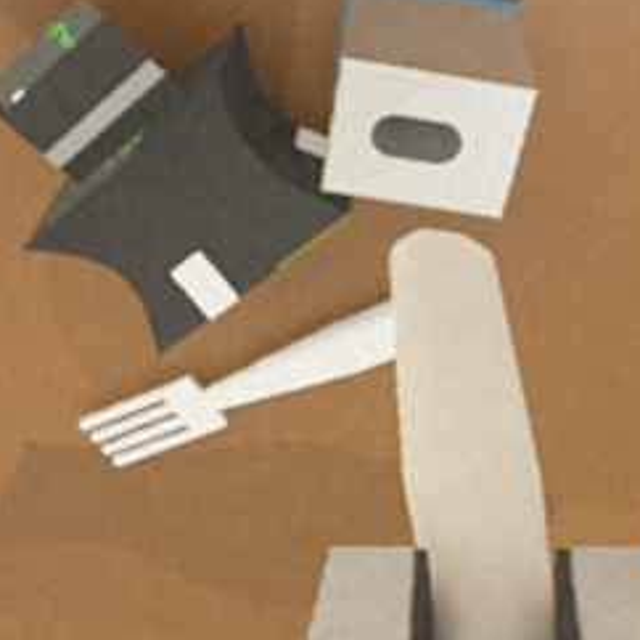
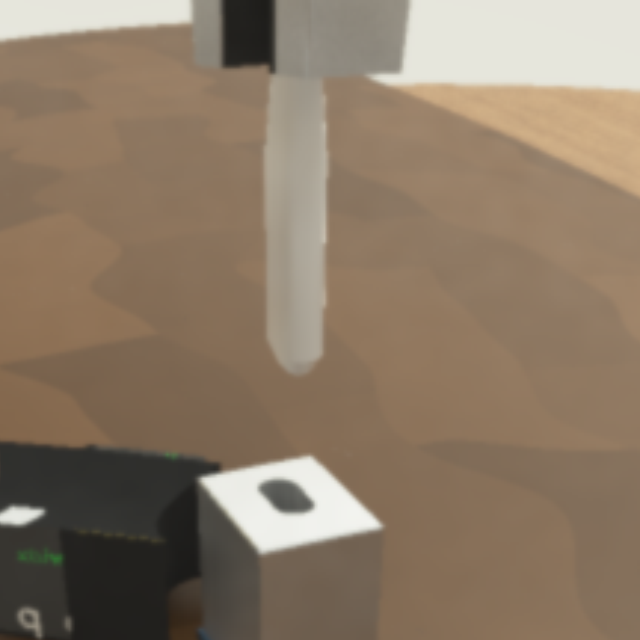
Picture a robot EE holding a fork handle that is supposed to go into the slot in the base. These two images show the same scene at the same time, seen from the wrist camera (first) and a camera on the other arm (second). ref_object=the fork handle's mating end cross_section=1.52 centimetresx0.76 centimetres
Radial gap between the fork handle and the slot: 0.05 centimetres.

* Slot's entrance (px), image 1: (416, 139)
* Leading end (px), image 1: (439, 243)
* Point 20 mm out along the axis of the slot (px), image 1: (417, 202)
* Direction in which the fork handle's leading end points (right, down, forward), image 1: [-0.02, -0.57, 0.82]
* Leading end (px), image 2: (293, 364)
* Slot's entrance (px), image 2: (286, 496)
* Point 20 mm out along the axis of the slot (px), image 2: (286, 406)
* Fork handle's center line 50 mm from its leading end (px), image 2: (296, 109)
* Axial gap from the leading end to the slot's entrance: 3.0 cm
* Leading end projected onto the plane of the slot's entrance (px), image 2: (292, 503)
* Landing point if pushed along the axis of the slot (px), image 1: (435, 143)
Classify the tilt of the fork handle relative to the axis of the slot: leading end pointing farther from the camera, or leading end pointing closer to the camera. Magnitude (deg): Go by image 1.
Closer, 2.8 deg
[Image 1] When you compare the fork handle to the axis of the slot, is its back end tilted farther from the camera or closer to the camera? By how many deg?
Farther, 2.8 deg
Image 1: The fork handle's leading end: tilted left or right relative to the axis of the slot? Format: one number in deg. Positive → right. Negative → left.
-3.4
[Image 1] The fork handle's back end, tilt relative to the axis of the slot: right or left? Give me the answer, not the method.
Right
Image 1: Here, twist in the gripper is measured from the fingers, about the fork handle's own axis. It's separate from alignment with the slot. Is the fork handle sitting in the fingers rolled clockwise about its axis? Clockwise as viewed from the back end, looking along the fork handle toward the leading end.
Yes
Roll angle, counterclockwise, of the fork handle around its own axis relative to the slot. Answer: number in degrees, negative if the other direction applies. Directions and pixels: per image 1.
-2.9
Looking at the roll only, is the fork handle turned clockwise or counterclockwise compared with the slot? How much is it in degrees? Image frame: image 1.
Clockwise, 2.9 deg
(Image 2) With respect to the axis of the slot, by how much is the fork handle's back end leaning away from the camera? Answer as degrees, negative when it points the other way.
-4.4
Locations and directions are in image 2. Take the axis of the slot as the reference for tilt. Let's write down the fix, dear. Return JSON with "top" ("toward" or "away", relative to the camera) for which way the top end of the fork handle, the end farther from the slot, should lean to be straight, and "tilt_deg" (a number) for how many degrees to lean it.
{"top": "away", "tilt_deg": 4.4}
